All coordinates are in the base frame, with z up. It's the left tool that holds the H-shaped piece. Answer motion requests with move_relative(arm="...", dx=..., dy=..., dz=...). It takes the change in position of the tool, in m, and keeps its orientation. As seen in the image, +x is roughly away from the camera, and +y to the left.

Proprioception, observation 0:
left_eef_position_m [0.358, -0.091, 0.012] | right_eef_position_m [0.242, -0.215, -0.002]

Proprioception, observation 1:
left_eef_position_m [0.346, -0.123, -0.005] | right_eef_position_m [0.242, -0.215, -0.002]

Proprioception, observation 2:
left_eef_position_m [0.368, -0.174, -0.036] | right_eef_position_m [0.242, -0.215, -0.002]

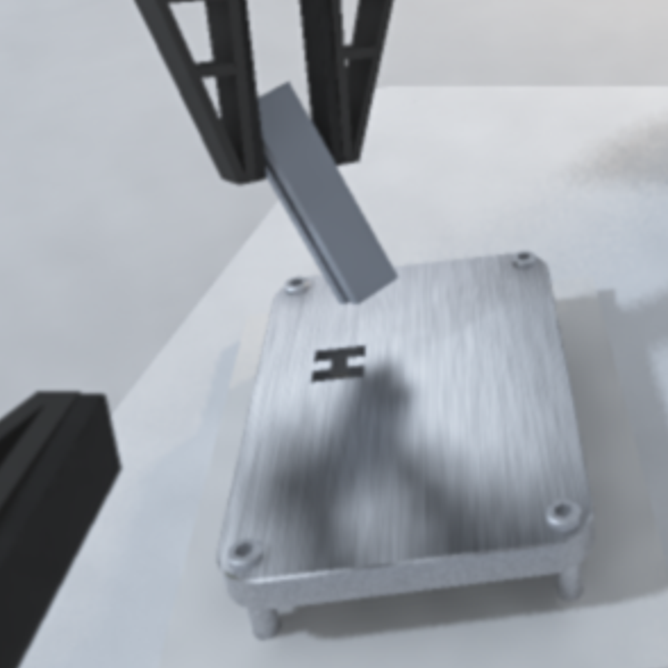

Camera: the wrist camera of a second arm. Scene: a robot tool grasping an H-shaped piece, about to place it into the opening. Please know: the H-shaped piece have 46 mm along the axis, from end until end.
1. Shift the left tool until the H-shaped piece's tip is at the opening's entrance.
move_relative(arm="left", dx=-0.007, dy=0.008, dz=-0.013)
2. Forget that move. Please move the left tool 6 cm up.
move_relative(arm="left", dx=0.000, dy=0.000, dz=0.060)
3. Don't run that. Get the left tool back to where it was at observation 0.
move_relative(arm="left", dx=-0.010, dy=0.083, dz=0.048)
